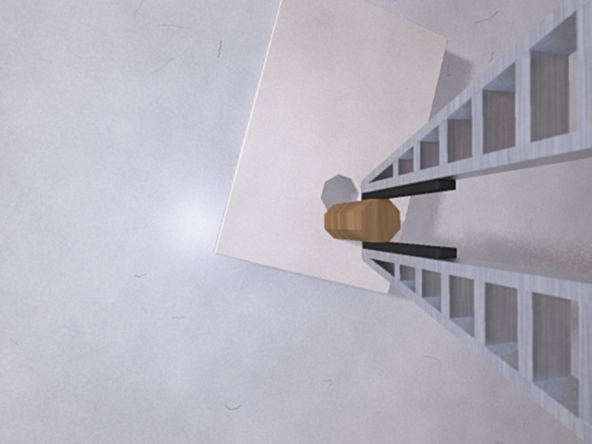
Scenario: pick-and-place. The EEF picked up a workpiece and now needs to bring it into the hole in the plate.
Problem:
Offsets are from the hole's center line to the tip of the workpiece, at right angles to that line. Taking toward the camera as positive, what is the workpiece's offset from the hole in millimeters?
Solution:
1.5 mm

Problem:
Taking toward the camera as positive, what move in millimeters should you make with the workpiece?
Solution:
-1.5 mm

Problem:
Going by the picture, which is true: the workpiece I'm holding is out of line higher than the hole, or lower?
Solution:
lower

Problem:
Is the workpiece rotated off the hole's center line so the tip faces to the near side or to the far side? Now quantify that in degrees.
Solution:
0°
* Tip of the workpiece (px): (340, 221)
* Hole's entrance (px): (341, 195)
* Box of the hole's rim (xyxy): [322, 175, 360, 216]
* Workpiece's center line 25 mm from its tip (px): (375, 220)
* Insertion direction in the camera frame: [-0.25, -0.01, 0.97]

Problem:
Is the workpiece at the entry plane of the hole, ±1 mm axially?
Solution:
Yes
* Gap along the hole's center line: 0.2 mm
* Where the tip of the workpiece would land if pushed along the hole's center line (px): (340, 221)
